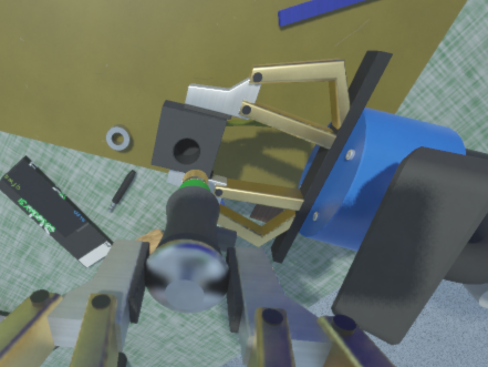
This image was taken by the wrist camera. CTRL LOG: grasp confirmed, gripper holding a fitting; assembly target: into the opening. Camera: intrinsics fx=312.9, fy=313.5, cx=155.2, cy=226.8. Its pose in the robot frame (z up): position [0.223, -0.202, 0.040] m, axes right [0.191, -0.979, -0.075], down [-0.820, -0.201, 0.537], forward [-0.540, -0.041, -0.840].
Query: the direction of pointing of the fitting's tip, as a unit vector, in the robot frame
[0.00, -0.07, -1.00]

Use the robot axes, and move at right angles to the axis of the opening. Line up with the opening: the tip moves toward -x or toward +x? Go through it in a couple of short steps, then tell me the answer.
Move to the right ≈ -5.5 mm, along [0.18, -0.98, 0.05]
Move away from the viewer ≈ -6.7 mm, along [-0.98, -0.18, 0.02]
x: -5.5 × 0.18 + -6.7 × -0.98 = 5.6 mm
Final answer: +x

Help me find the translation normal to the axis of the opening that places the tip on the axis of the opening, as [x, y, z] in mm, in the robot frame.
[5.6, 6.7, -0.4]

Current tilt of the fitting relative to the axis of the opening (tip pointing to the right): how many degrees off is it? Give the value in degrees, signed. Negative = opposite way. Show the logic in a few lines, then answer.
Tip at [195, 179]
50 mm back along its center line: [190, 234]
If it were straight, that would be at [193, 234]
The difference has a component of 3.5 px to the left
At about 2.8 px/mm, that's 3.5 / 2.8 = 1.2 mm
Its rear end leans asin(1.2 / 50) = 1° that way, so its tip points to the right
Final answer: 1

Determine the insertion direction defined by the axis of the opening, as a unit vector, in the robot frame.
[-0.01, -0.05, -1.00]

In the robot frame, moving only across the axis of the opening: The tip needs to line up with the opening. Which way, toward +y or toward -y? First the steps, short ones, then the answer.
Move to the right ≈ -5.5 mm, along [0.18, -0.98, 0.05]
Move away from the viewer ≈ -6.7 mm, along [-0.98, -0.18, 0.02]
y: -5.5 × -0.98 + -6.7 × -0.18 = 6.6 mm
Final answer: +y

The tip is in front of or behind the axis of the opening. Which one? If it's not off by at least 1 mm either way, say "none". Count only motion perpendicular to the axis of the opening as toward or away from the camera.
behind

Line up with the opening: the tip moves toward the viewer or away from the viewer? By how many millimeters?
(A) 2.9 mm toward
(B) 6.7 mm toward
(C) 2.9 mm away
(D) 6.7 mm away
B

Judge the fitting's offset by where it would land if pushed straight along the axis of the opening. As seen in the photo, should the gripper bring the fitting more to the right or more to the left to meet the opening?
It should bring it more to the left.

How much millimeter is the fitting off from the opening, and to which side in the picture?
5.5 mm to the right
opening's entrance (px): [186, 152]
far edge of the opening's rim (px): [186, 165]
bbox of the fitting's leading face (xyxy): [185, 170, 206, 189]
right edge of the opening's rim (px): [200, 153]
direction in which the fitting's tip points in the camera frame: [0.15, -0.52, 0.84]
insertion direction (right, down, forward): [0.12, -0.52, 0.85]
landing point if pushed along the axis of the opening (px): [196, 164]
